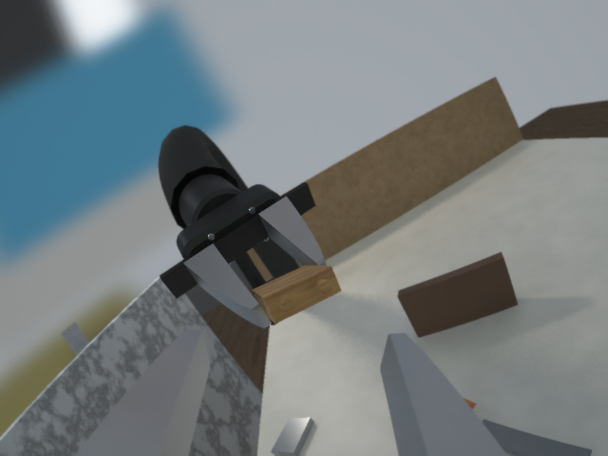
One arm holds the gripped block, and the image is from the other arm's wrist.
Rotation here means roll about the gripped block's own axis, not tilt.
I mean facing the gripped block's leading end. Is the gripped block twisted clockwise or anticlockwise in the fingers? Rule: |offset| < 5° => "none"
Clockwise
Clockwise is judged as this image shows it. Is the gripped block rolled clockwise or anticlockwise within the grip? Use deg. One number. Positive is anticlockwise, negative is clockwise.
-10.5
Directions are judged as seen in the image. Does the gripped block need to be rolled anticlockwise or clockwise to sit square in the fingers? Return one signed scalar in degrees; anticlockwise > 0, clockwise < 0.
10.5
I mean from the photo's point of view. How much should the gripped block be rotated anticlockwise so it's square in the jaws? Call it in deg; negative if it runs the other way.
10.5
